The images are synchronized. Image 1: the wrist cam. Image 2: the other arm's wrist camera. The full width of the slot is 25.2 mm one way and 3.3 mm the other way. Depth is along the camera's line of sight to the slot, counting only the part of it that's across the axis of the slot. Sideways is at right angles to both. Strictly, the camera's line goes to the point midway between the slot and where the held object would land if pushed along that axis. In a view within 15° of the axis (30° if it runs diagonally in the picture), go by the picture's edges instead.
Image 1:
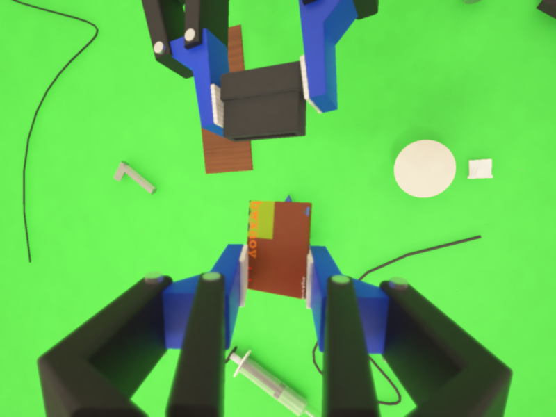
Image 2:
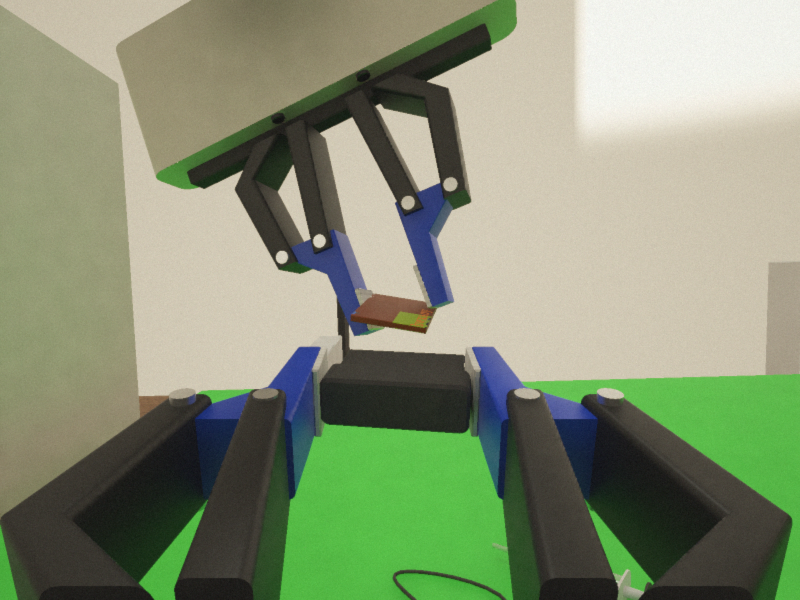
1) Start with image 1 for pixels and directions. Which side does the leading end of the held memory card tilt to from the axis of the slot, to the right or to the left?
right
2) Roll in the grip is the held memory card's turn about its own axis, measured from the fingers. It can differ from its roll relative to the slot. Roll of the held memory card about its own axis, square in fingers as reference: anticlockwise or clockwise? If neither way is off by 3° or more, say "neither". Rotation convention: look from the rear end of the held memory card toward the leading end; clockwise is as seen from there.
anticlockwise
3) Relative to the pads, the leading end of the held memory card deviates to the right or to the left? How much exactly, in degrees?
2° right
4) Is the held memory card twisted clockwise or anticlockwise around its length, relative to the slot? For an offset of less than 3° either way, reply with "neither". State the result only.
anticlockwise
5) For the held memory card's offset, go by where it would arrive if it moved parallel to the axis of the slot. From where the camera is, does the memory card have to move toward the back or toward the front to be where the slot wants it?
back
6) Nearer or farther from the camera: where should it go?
farther
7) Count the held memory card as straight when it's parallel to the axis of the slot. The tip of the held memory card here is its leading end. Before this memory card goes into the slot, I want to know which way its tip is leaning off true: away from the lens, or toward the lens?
Toward the lens
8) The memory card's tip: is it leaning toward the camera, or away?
toward
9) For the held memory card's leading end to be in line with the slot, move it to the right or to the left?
left
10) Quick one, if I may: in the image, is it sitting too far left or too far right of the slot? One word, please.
right
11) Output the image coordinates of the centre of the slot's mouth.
[263, 136]
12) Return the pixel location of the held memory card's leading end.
[279, 201]
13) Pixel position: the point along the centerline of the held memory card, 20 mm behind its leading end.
[276, 258]
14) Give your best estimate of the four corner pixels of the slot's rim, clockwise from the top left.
[231, 138], [293, 132], [297, 135], [236, 140]
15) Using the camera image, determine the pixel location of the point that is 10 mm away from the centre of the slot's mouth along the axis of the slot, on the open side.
[262, 163]
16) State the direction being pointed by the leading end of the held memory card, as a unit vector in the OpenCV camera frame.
[0.06, -1.00, 0.01]
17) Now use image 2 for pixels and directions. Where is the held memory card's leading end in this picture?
[387, 324]
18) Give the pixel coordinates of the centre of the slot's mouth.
[406, 366]
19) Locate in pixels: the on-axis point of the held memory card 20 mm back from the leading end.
[399, 308]
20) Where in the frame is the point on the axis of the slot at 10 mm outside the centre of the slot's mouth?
[410, 353]
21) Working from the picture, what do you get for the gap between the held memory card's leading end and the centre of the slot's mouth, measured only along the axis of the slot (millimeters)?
24
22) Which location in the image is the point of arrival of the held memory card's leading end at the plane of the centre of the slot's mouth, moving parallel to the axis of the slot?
[373, 351]
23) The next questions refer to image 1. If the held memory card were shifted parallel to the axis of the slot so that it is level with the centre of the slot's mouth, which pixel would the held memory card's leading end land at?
[281, 132]
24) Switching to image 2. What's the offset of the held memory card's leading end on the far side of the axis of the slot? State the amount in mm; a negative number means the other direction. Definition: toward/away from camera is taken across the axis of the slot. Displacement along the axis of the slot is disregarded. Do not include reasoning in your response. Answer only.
0
